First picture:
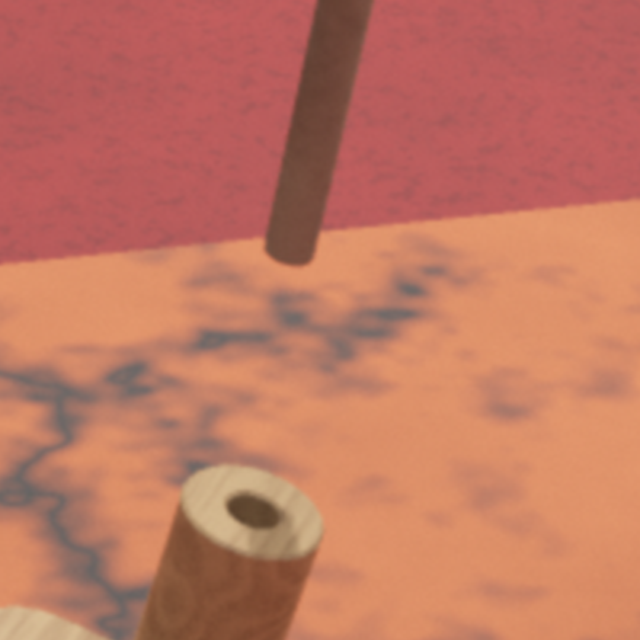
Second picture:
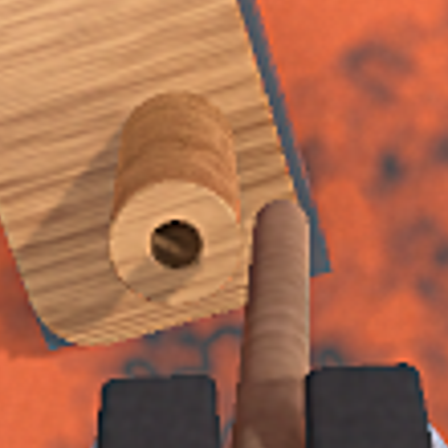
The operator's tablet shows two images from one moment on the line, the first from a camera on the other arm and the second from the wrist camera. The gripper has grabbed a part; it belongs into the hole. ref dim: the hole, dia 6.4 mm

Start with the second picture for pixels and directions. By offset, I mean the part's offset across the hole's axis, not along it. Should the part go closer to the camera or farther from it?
Farther

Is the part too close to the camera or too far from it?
Too close

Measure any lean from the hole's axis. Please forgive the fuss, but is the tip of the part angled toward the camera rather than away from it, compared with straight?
No

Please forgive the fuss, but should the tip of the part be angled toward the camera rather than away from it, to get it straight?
Yes

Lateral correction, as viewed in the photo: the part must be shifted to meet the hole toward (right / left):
Left

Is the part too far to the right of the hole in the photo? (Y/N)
Y

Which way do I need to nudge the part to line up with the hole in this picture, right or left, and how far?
Left, 12 mm

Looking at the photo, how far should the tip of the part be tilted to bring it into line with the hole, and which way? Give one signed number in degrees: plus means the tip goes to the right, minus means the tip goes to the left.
-4°
